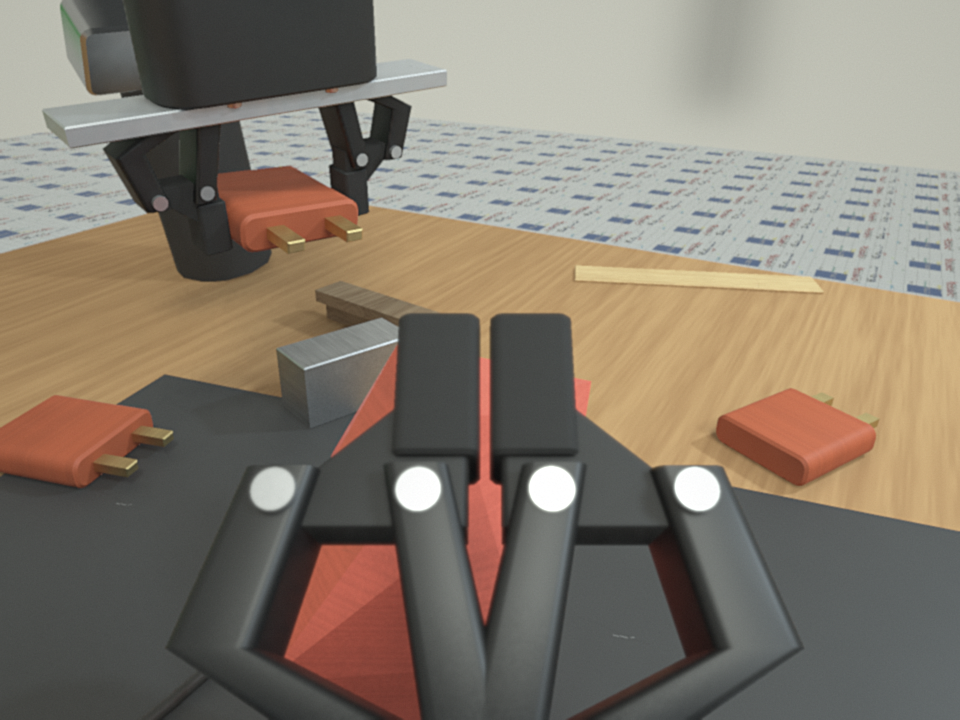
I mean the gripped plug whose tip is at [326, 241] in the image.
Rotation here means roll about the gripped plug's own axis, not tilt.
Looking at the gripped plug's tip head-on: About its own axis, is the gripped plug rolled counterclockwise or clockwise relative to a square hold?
clockwise
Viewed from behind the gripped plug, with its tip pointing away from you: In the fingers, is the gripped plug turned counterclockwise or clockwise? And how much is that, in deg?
counterclockwise, 5°
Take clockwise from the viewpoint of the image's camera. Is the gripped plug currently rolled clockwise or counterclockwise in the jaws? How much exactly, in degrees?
clockwise, 5°
